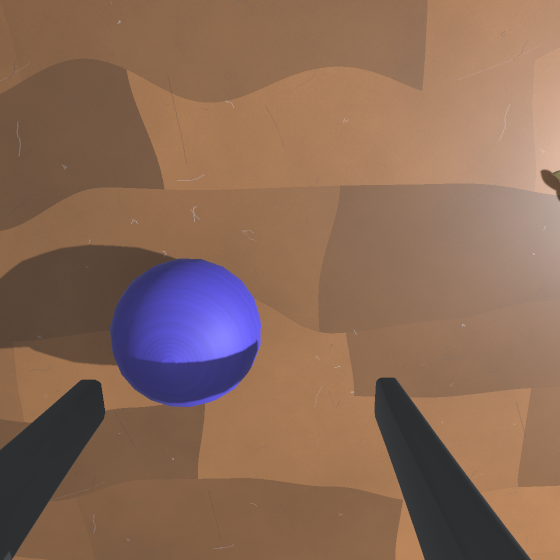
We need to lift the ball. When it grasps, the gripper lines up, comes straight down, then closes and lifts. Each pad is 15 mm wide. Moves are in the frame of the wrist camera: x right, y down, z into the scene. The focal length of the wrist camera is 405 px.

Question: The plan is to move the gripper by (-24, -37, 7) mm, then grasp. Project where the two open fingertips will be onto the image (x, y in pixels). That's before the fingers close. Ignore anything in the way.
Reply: (37, 278) and (295, 276)

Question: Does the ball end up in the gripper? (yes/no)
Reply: no
